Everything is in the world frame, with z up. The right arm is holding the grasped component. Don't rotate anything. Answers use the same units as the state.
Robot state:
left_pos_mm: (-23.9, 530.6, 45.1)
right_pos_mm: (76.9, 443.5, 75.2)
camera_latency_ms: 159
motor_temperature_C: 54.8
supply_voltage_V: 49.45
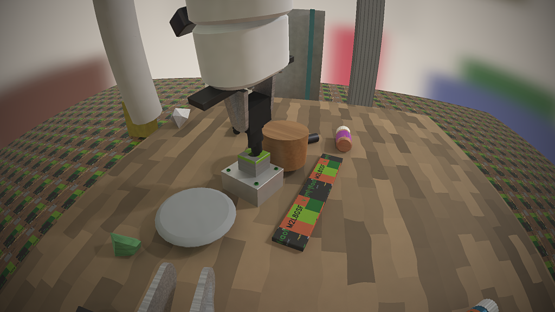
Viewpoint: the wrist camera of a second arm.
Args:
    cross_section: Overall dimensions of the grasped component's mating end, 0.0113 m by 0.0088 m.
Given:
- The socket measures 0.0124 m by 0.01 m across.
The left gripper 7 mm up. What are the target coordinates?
(-23.9, 530.6, 52.1)
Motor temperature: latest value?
54.8 C
